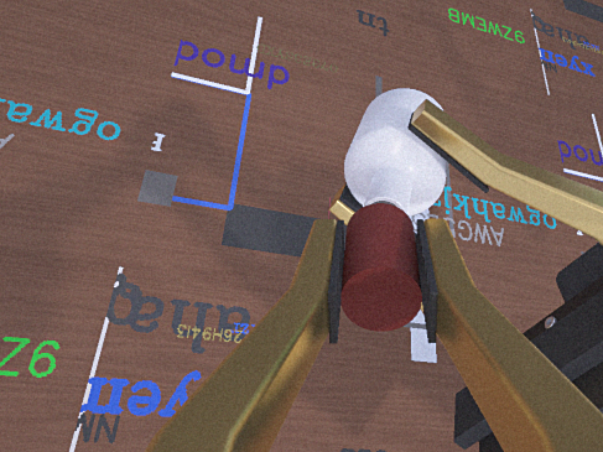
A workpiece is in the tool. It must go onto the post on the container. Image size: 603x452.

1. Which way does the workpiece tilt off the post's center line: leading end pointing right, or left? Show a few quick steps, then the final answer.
Leading end at [380, 231]
20 mm back along its center line: [381, 285]
If it were straight, that would be at [367, 284]
The difference has a component of 13.5 px right
At about 4.63 px/mm, that's 13.5 / 4.63 = 2.9 mm
Its rear end leans asin(2.9 / 20) = 8° that way, so its leading end points left
Answer: left
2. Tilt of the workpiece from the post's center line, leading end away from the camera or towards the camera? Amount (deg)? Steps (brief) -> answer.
Leading end at [380, 231]
20 mm back along its center line: [381, 285]
If it were straight, that would be at [367, 284]
The difference has a component of 2.3 px towards the camera
At about 3.64 px/mm, that's 2.3 / 3.64 = 0.6 mm
Its rear end leans asin(0.6 / 20) = 2° that way, so its leading end points away from the camera
Answer: away, 2°
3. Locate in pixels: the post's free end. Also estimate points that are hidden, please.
[383, 216]
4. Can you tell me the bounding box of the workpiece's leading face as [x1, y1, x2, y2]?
[346, 202, 414, 259]
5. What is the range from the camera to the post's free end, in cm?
14.6 cm
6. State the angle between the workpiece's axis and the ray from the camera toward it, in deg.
35°
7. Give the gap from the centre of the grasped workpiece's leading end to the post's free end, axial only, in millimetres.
7.0 mm
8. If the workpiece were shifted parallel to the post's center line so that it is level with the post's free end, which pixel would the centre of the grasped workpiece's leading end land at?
[383, 216]
